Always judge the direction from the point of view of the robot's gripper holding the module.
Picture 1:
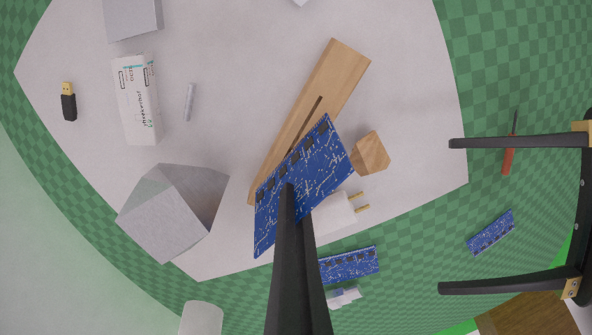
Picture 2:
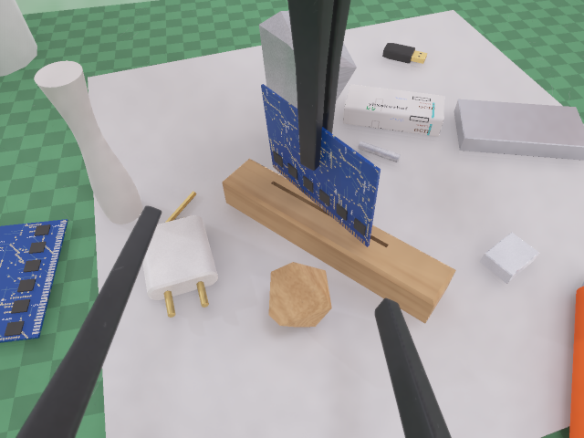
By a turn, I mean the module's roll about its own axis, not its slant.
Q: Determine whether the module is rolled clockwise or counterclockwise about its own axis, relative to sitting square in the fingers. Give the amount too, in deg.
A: clockwise, 12 degrees
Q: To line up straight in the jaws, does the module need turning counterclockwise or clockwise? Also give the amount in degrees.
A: counterclockwise, 12 degrees
